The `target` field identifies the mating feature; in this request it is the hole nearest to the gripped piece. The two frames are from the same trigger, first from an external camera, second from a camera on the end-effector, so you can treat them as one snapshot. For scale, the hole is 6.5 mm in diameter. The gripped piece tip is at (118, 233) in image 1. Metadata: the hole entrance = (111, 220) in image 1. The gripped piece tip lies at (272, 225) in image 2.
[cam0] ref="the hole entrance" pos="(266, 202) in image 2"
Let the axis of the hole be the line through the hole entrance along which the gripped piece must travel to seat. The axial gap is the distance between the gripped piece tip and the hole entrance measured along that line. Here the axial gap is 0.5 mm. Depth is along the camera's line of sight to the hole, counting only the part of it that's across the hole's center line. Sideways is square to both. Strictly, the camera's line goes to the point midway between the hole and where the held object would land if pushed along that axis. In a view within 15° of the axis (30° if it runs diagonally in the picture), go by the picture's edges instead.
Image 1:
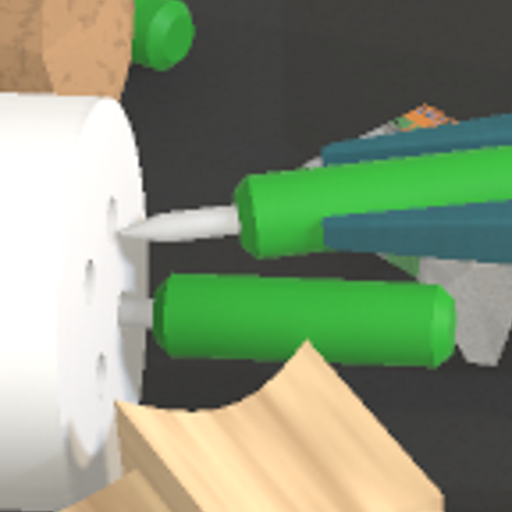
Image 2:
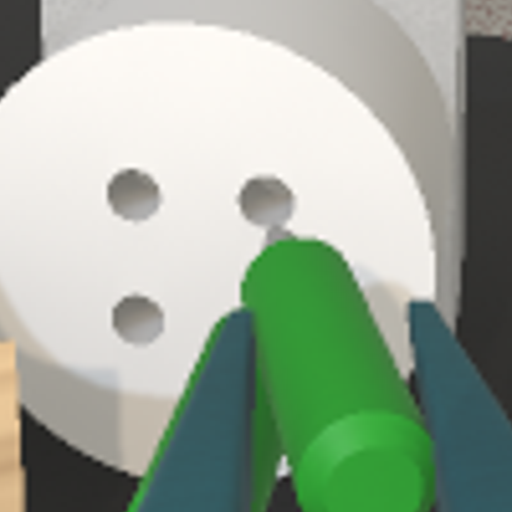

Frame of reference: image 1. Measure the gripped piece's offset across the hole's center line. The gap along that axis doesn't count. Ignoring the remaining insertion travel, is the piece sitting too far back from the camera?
Yes.
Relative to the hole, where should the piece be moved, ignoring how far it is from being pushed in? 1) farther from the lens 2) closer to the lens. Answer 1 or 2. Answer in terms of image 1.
2
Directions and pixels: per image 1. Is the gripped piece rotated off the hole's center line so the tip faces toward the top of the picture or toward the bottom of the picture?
Down
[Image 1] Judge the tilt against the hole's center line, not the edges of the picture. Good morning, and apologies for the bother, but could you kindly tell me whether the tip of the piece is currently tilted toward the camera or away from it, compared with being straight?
Toward
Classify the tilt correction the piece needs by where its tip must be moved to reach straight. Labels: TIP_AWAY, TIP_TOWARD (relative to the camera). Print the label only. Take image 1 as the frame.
TIP_AWAY
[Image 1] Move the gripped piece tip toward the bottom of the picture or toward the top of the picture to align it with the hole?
Up
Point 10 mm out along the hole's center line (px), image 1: (184, 223)
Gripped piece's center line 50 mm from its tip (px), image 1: (474, 191)
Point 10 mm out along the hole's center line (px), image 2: (251, 234)
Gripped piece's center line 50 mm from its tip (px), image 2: (355, 442)
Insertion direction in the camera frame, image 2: [0.17, -0.23, 0.96]
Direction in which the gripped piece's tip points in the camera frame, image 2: [-0.13, -0.23, 0.97]
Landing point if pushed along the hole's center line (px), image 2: (273, 224)
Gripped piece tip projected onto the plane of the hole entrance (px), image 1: (114, 233)
